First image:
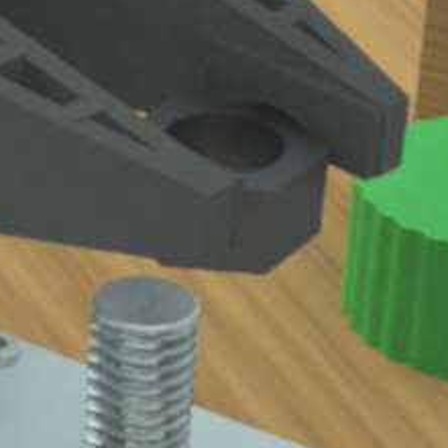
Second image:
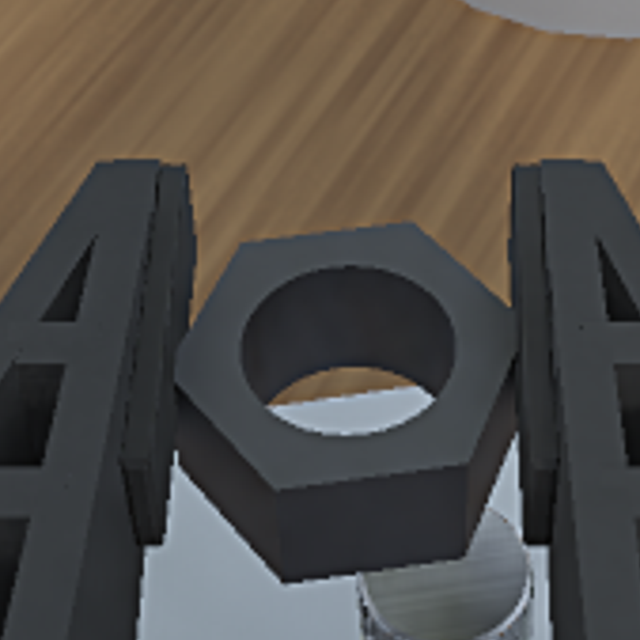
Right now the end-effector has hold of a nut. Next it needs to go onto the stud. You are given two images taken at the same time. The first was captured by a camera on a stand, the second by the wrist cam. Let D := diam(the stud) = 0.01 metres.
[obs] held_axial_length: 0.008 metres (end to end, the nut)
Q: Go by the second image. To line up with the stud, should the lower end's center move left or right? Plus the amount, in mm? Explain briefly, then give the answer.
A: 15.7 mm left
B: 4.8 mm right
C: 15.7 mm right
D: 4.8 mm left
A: Lower end at (352,447), stud at (445,568)
Gap along the axis ≈ 7.0 mm
Pushed straight on, it lands at (356,518)
Its miss has a component of 86.9 px left
Scale that way ≈ 17.92 px/mm
Offset = 86.9 / 17.92 = 4.8 mm
=> B

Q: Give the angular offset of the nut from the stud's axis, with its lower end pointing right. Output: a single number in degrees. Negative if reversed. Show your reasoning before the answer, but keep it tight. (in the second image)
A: Lower end at (352,447)
10 mm back along its center line: (347,327)
If it were straight, that would be at (344,331)
The difference has a component of 3.0 px right
At about 20.1 px/mm, that's 3.0 / 20.1 = 0.1 mm
Its upper end leans asin(0.1 / 10) = 1° that way, so its lower end points left
=> -1

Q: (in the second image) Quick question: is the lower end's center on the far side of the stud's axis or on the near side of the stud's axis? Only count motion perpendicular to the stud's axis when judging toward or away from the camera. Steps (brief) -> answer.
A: The second image: lower end at (352,447), stud at (445,568)
The first image: lower end at (215,227), stud at (145,300)
Let g be the gap along the axis, d the offset away from the second image's camera, and s the offset to the right in the second image
s ≈ -4.8 mm
In the second image it looks 6.3 mm out along the axis: 0.51 g + 0.86 d + 0.04 s = 6.3
In the first image it looks 6.9 mm out along the axis: 0.87 g - 0.3 d - 0.39 s = 6.9
Solving: g = 7.0 mm, d = 3.4 mm
=> far side

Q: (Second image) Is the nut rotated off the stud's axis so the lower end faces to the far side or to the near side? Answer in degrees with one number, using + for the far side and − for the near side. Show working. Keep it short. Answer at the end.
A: Lower end at (352,447)
10 mm back along its center line: (347,327)
If it were straight, that would be at (344,331)
The difference has a component of 4.4 px to the far side
At about 15.86 px/mm, that's 4.4 / 15.86 = 0.3 mm
Its upper end leans asin(0.3 / 10) = 2° that way, so its lower end points to the near side
=> -2
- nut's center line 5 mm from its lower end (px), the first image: (220,177)
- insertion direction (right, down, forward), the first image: [-0.03, 0.86, 0.51]
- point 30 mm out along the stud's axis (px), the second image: (445,204)
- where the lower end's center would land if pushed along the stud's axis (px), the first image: (209,295)
